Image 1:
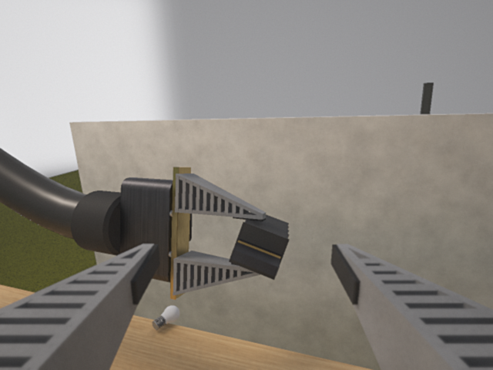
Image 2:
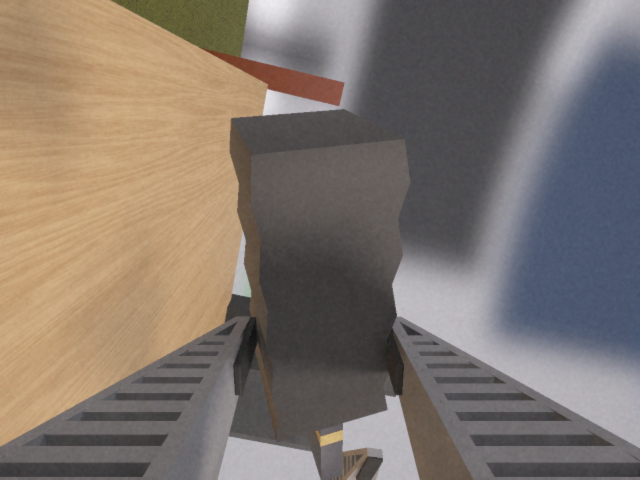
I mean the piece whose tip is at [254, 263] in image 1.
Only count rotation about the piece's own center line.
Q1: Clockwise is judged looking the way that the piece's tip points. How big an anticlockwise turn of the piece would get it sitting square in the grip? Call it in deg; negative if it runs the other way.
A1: -17.3
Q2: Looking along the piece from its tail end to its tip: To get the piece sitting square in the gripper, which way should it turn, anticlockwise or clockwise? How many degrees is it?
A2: Clockwise, 17.3 degrees
